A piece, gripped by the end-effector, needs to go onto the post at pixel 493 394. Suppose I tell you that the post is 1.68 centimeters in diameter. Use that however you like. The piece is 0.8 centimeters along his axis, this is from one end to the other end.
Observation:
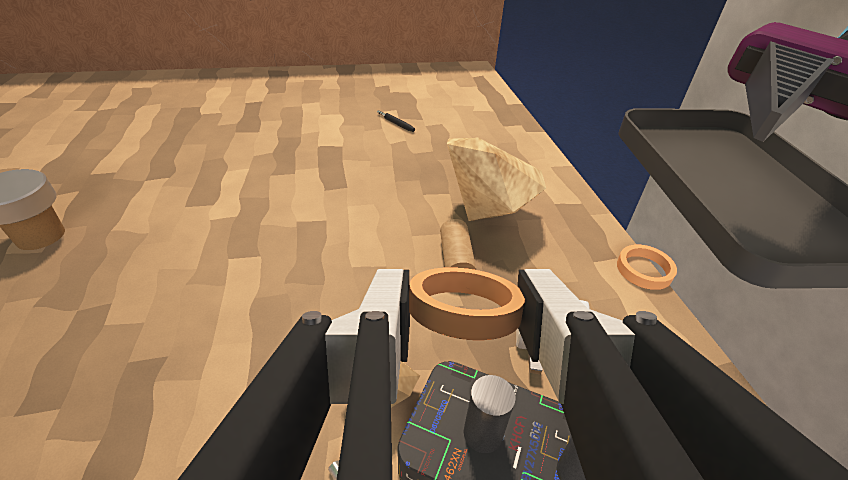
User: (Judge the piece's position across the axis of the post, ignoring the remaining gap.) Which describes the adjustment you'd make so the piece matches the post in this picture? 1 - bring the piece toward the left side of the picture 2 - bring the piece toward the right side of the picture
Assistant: 2
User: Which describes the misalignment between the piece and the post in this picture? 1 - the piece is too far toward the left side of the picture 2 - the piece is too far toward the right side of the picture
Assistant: 1
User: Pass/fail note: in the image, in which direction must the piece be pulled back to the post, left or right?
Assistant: Right
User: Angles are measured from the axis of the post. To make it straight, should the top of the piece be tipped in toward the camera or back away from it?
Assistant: It should be tipped 23 degrees in toward the camera.
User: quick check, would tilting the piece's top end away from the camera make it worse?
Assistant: yes
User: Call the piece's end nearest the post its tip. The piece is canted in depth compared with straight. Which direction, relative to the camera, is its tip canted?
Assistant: Toward the camera
